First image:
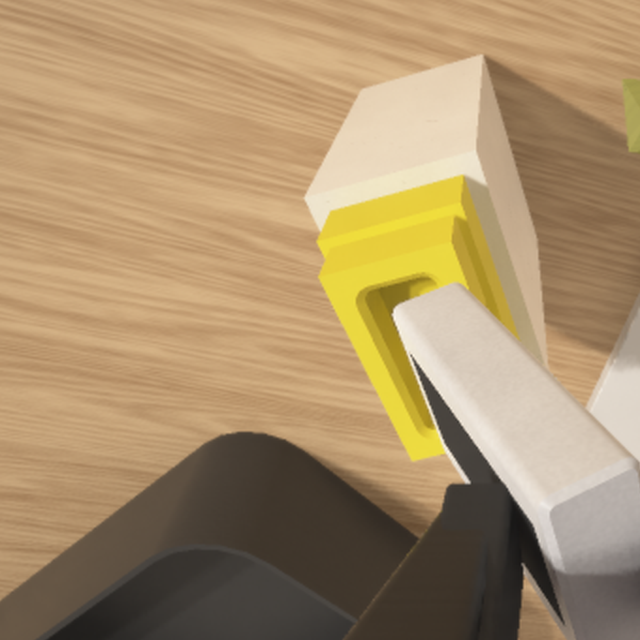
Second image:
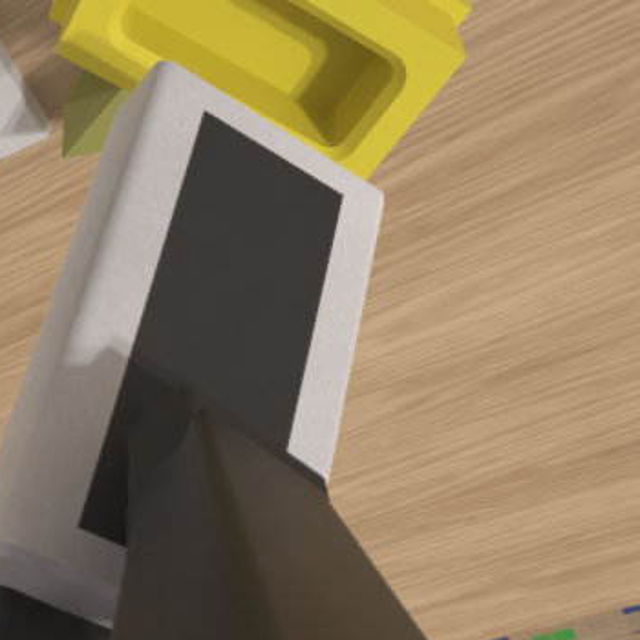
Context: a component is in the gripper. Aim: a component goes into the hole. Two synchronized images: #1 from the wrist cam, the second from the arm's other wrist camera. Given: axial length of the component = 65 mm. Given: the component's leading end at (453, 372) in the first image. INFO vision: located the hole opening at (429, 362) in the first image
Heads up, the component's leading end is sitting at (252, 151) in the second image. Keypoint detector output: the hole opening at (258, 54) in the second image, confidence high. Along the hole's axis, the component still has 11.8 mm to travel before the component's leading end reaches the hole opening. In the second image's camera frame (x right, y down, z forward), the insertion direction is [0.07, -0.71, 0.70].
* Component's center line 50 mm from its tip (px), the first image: (565, 516)
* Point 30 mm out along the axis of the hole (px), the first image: (417, 451)
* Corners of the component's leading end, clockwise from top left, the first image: (395, 308), (457, 284), (502, 426), (449, 450)
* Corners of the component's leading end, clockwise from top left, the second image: (167, 57), (381, 191), (324, 230), (122, 111)
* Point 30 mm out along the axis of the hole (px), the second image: (263, 171)
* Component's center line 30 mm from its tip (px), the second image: (200, 343)
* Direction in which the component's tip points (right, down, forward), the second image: [0.26, -0.88, 0.39]
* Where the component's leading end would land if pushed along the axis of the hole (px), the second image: (250, 108)
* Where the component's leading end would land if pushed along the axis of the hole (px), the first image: (455, 341)
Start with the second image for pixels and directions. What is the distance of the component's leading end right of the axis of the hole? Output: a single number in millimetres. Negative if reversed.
-1.3
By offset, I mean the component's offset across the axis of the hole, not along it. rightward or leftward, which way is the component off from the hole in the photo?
leftward
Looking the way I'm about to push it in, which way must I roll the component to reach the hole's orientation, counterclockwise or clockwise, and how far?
Counterclockwise, 3°.
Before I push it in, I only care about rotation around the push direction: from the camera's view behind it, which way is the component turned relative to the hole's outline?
Clockwise
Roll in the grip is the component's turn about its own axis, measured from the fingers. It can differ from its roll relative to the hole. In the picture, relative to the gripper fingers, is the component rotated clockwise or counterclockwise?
It's rotated counterclockwise.
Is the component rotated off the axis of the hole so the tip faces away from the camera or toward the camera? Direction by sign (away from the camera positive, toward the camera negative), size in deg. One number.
-18
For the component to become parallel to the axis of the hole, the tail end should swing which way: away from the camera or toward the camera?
Toward
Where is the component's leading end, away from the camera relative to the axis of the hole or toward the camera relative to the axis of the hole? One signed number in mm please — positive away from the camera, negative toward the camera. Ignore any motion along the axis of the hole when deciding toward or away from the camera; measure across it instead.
7.6
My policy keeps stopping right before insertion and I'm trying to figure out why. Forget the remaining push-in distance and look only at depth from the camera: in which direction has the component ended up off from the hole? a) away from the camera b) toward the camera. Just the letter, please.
a
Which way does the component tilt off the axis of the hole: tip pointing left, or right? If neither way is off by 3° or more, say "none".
Right
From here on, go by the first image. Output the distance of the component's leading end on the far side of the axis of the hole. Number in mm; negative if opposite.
-6.0
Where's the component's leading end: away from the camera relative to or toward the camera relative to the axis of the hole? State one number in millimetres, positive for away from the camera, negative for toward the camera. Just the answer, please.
-6.0
